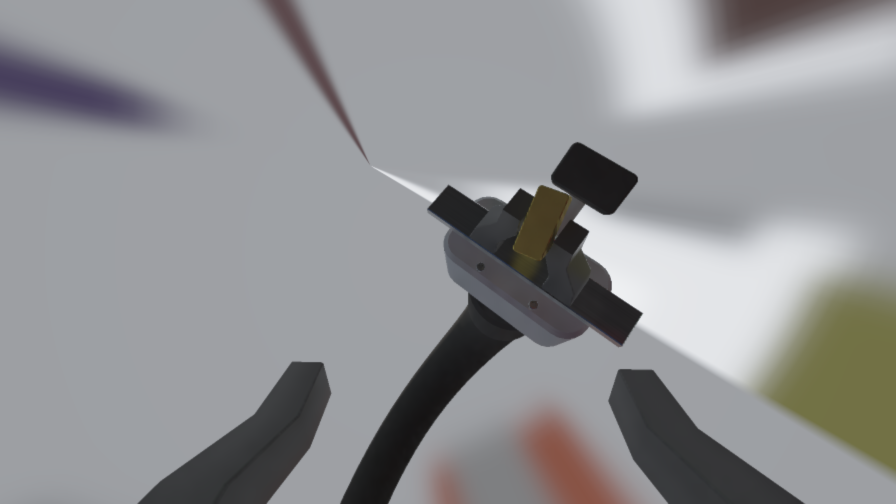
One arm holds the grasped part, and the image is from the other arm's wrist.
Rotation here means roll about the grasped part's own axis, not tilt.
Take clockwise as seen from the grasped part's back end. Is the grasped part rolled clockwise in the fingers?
Yes

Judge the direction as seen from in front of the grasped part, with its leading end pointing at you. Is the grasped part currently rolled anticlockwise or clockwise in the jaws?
Anticlockwise

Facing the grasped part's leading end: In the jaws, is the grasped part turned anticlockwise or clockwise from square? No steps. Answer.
Anticlockwise
